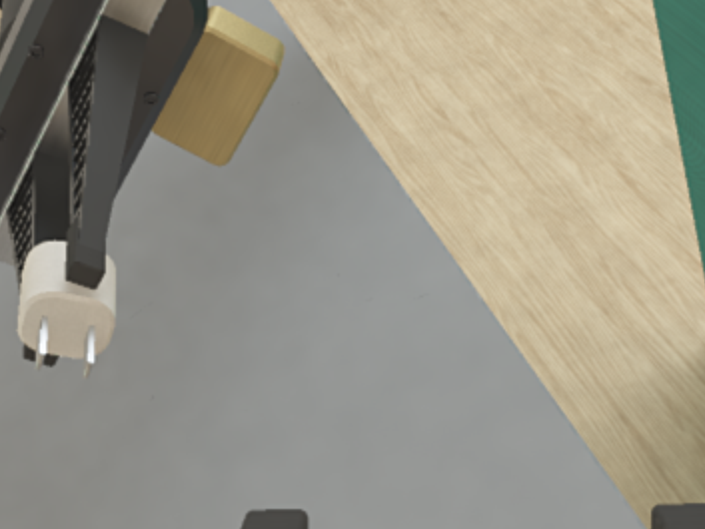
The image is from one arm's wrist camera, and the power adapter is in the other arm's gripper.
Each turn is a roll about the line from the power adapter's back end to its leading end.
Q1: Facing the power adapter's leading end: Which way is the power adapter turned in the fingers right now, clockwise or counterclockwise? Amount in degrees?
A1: Counterclockwise, 9°

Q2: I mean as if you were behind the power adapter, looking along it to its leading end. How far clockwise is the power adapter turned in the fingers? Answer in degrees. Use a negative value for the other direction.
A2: 9

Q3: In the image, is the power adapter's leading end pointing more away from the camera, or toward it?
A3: Toward
